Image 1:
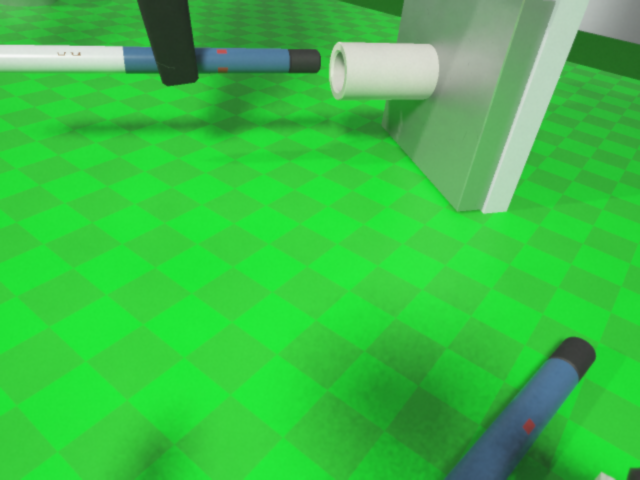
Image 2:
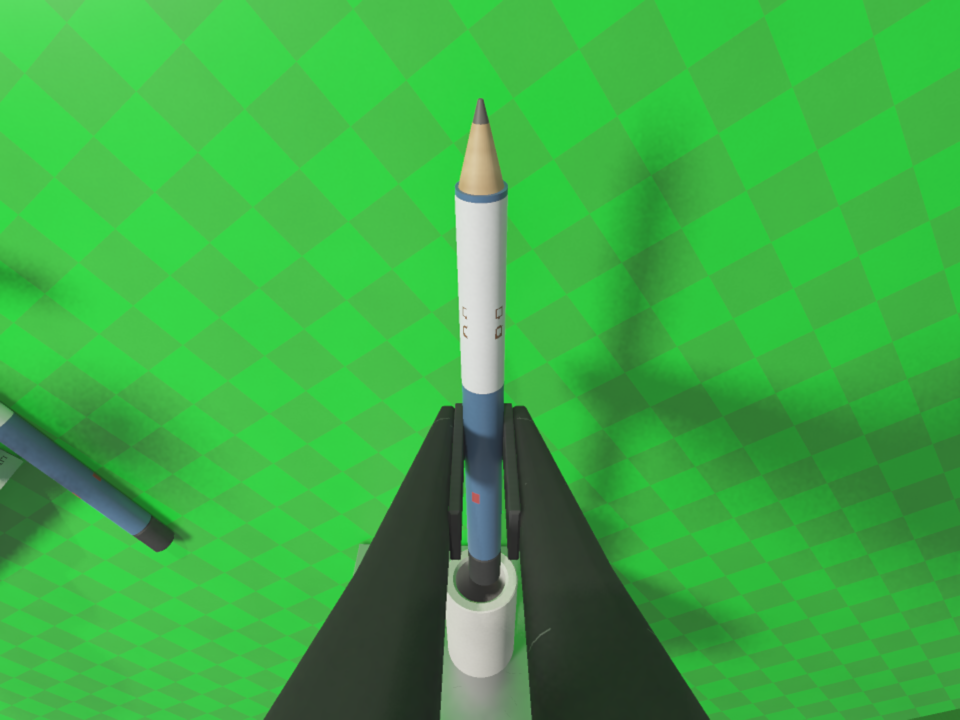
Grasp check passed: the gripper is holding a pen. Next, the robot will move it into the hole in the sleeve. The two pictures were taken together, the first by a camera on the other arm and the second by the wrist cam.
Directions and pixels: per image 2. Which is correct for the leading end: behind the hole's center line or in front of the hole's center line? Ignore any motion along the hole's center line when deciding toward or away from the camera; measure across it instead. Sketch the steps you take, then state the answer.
Image 2: leading end at [484, 573], hole at [480, 577]
Image 1: leading end at [318, 61], hole at [337, 71]
Let g be the gap along the axis, d the offset away from image 2's camera, and s the offset to the right in image 2
s ≈ 1.3 mm
In image 2 it looks 1.3 mm out along the axis: 0.54 g + 0.84 d = 1.3
In image 1 it looks 8.2 mm out along the axis: 0.94 g + 0.1 d + 0.31 s = 8.2
Solving: g = 8.7 mm, d = -4.1 mm
Final answer: in front

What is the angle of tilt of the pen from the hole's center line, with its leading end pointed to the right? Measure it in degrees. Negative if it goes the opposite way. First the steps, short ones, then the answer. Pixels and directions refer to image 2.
Leading end at [484, 573]
50 mm back along its center line: [483, 461]
If it were straight, that would be at [485, 461]
The difference has a component of 1.3 px to the left
At about 3.9 px/mm, that's 1.3 / 3.9 = 0.3 mm
Its back end leans asin(0.3 / 50) = 0° that way
Final answer: 0

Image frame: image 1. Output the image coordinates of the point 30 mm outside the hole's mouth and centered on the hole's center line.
[269, 71]

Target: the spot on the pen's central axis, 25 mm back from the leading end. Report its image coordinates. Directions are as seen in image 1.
[260, 61]

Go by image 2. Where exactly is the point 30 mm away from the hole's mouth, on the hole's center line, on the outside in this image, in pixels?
[480, 519]

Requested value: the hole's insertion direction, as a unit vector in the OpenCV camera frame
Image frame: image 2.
[0.00, 0.79, 0.61]

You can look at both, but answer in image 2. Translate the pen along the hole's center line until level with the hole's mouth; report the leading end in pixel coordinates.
[484, 588]

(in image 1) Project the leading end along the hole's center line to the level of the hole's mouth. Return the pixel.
[337, 61]
